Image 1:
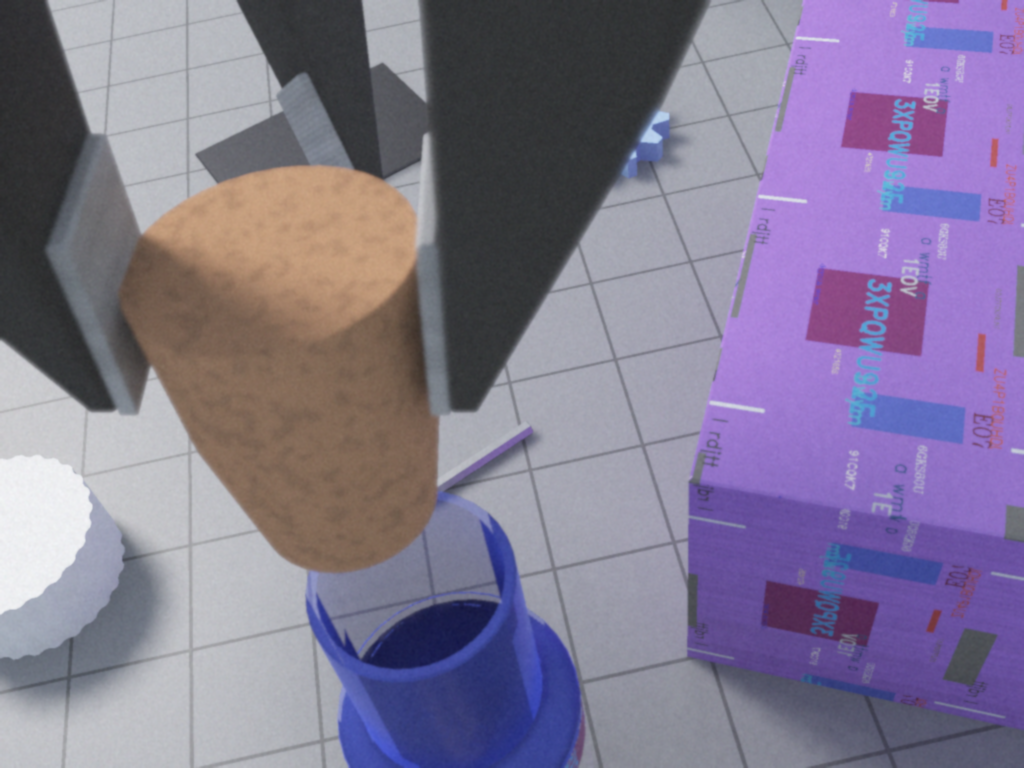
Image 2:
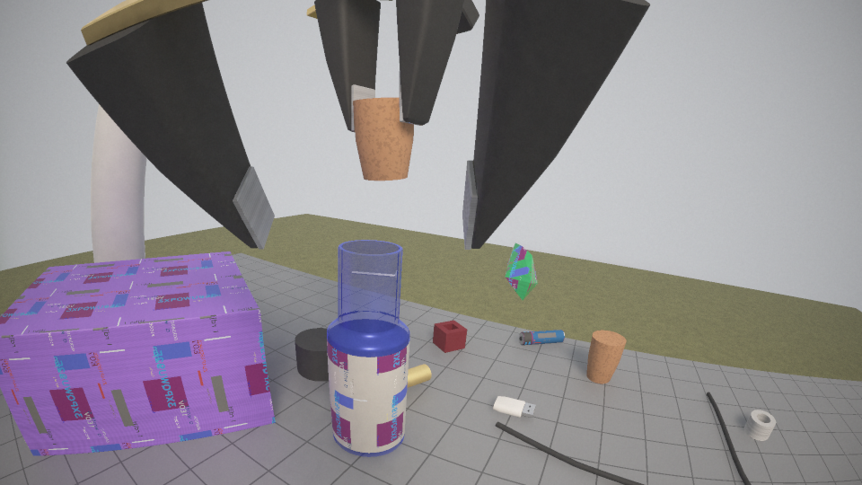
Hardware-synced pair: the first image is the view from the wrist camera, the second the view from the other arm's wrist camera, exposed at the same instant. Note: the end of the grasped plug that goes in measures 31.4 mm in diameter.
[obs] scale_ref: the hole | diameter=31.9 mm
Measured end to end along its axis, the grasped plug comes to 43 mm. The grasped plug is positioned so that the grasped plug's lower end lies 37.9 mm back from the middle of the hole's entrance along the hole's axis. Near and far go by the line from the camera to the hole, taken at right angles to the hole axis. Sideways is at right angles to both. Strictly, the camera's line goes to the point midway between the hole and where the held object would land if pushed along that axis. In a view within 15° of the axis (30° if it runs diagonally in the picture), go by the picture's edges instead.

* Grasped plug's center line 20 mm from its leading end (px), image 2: (384,141)
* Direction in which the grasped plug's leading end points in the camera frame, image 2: [0.01, 0.95, 0.30]
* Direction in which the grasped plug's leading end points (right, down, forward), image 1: [0.11, 0.70, 0.70]
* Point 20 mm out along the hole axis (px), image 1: (385,516)
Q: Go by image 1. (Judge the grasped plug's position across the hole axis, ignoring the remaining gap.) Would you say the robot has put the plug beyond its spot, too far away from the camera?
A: No
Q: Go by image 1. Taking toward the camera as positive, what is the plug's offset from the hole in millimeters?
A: 7.5 mm
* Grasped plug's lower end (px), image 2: (385,177)
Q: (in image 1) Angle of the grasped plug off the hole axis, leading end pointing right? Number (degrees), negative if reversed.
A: -3
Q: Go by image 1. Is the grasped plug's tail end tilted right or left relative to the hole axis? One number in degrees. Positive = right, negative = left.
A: 3
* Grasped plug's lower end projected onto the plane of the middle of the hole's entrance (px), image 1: (403,625)
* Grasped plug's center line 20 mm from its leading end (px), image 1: (316,397)
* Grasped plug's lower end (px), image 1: (349,500)
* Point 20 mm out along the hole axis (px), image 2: (372,210)
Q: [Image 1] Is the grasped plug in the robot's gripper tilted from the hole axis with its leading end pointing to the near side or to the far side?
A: Near side
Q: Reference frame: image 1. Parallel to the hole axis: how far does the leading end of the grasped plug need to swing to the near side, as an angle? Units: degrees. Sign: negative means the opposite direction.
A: -6
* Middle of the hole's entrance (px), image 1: (410,579)
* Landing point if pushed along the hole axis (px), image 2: (381,245)
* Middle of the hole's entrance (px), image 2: (370,246)
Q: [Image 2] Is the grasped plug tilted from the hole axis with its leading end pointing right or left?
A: Right
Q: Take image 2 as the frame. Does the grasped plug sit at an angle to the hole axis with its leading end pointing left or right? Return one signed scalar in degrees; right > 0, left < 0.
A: 5
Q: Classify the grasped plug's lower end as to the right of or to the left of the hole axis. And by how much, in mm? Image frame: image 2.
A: 6.3 mm right
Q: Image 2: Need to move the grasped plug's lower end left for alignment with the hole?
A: Yes
